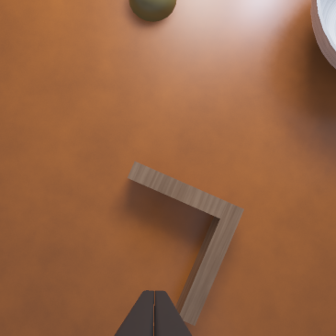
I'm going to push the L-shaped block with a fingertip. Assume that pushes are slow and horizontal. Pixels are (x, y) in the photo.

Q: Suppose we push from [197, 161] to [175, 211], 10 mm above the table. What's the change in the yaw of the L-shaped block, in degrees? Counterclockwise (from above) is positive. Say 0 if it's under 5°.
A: 23
